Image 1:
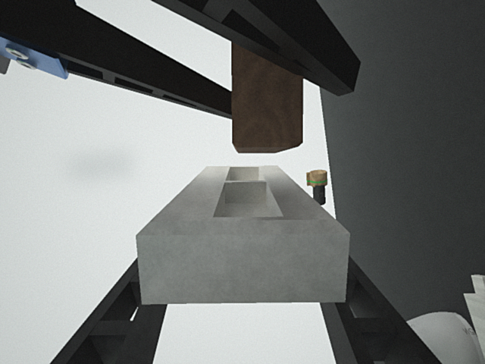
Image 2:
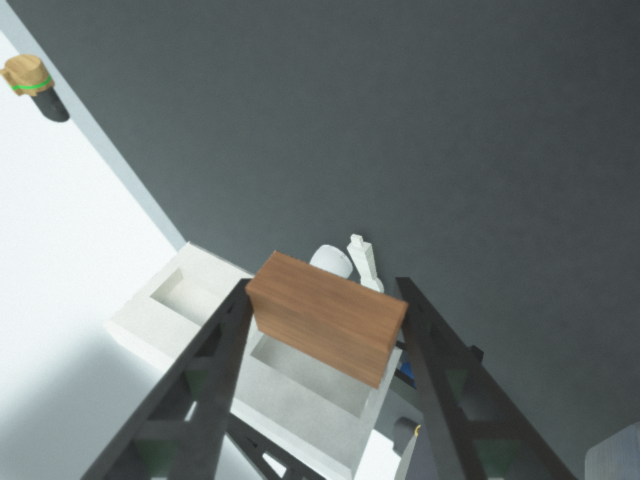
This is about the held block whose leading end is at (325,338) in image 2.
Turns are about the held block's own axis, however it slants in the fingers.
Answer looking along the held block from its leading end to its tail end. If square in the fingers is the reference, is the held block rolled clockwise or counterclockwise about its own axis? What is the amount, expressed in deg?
counterclockwise, 27 degrees
